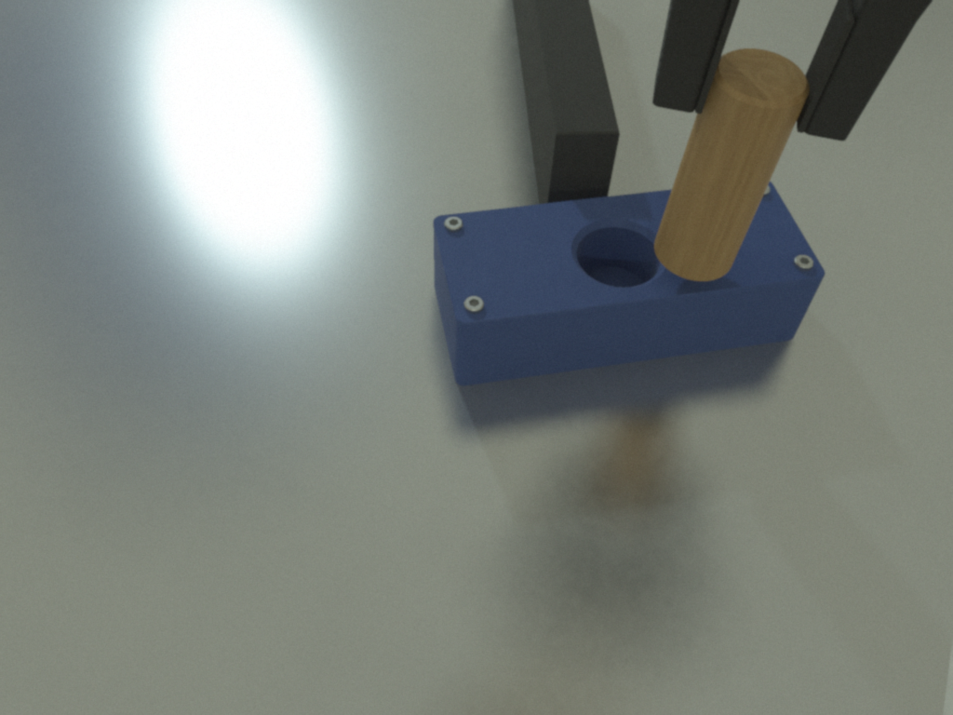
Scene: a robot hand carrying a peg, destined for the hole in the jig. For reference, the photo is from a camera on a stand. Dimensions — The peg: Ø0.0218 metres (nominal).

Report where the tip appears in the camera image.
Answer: (692, 254)
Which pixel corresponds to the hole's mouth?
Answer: (619, 252)
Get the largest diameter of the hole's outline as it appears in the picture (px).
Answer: 85 px
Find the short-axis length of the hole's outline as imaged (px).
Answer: 59 px
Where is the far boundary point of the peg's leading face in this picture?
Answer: (697, 231)
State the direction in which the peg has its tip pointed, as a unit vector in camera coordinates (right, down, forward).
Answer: [-0.07, 0.60, 0.79]
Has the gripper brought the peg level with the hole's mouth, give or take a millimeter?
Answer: no
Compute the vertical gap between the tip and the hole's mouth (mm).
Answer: 6.7 mm
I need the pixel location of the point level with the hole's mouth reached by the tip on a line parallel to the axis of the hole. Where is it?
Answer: (687, 271)
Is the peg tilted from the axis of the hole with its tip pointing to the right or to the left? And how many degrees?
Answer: left, 3 deg
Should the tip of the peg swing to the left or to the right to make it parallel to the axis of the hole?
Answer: right
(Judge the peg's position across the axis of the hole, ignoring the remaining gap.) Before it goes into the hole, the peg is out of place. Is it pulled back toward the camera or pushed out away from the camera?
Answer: Pulled back
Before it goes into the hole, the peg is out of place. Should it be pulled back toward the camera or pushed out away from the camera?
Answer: Pushed out
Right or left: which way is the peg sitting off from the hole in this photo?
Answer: right
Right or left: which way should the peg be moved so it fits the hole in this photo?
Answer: left
